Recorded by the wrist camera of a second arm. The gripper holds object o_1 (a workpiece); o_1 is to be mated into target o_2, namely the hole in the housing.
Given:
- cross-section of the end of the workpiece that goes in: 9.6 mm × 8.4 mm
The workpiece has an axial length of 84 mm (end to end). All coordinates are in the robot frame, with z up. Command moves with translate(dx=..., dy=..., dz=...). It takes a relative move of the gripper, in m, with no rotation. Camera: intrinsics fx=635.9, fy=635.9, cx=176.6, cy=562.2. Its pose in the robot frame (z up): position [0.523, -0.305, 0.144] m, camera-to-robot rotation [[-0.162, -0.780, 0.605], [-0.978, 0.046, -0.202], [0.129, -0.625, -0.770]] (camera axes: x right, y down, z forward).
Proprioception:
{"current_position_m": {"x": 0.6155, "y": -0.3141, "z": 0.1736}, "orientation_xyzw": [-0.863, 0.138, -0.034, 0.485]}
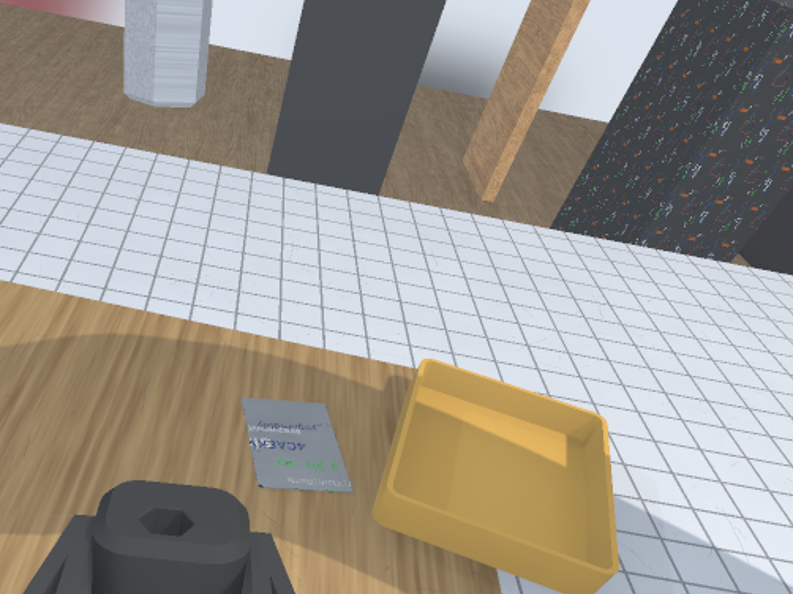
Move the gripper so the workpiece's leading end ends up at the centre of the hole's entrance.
translate(dx=-0.0107, dy=-0.0058, dz=-0.0606)
